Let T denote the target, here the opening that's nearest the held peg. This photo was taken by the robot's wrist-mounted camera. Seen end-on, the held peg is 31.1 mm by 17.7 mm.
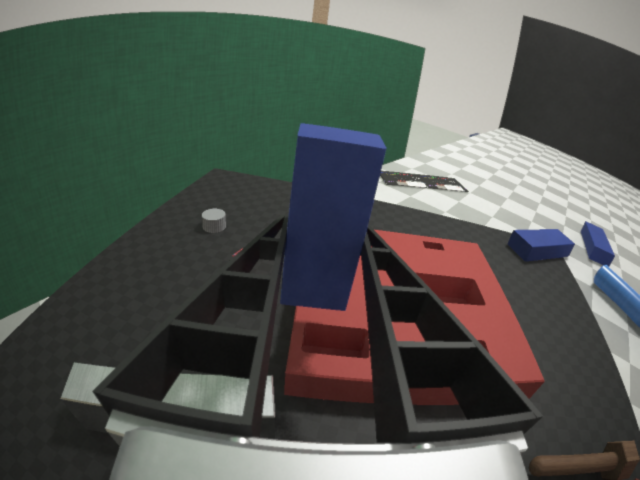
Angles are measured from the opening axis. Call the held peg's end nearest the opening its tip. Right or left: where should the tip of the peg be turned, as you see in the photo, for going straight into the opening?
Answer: right
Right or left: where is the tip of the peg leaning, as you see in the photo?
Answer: left
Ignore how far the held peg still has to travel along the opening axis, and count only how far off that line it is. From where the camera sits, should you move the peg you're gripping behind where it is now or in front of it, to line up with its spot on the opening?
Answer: In front
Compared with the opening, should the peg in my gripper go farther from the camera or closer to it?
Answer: It should go closer to the camera.
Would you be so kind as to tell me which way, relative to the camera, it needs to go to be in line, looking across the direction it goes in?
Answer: Toward the camera
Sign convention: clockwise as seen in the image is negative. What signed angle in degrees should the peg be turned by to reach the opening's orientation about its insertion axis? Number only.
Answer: -3
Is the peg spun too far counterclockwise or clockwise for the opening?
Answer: Counterclockwise
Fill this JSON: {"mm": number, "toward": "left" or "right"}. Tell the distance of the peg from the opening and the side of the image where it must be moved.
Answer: {"mm": 14.8, "toward": "right"}
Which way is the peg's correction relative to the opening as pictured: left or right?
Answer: Right
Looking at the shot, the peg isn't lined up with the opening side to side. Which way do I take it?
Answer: Right
